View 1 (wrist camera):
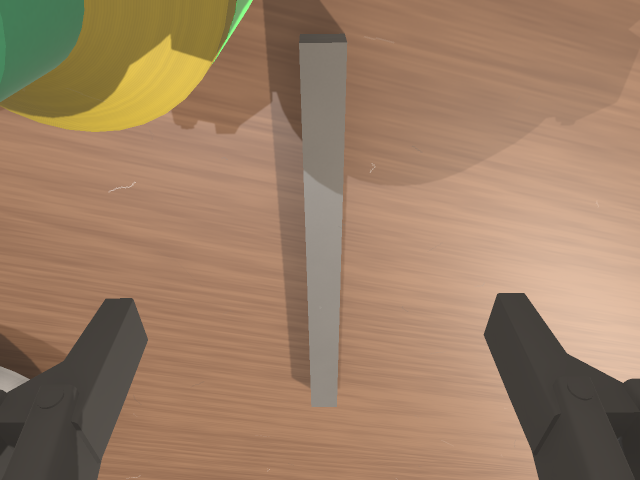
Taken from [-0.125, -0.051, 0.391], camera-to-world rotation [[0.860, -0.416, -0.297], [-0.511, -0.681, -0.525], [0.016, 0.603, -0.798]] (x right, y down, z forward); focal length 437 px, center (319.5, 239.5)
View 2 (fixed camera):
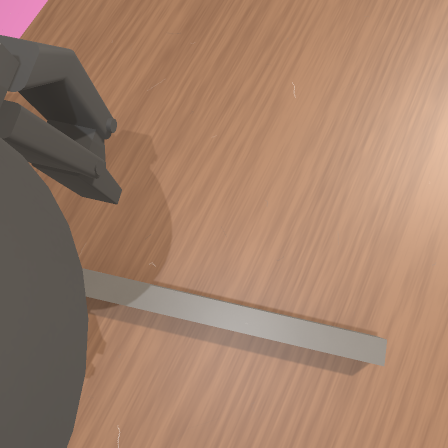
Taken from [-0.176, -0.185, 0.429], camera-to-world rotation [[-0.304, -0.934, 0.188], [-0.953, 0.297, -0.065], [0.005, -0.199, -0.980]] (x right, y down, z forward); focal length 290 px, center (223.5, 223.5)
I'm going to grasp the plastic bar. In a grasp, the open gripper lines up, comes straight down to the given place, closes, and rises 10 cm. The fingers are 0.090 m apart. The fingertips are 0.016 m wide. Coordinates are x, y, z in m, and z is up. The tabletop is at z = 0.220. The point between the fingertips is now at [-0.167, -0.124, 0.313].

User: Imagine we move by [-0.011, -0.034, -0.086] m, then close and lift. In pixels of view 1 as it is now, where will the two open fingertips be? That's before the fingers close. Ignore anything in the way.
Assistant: [235, 233] and [428, 230]

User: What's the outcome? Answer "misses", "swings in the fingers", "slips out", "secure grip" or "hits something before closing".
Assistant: secure grip

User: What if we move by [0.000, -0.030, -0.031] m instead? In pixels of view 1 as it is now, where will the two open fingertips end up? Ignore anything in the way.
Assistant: [231, 303] and [488, 300]

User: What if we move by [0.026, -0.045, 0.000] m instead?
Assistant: [319, 378] and [624, 373]

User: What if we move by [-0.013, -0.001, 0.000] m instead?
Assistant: [108, 341] and [443, 336]

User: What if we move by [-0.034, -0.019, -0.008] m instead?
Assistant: [113, 375] and [396, 370]
